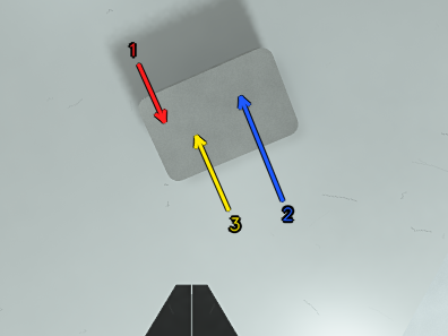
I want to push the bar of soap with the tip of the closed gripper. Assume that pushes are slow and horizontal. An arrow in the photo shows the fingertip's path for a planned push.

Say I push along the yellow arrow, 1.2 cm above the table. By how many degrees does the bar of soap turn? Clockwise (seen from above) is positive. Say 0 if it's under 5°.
24
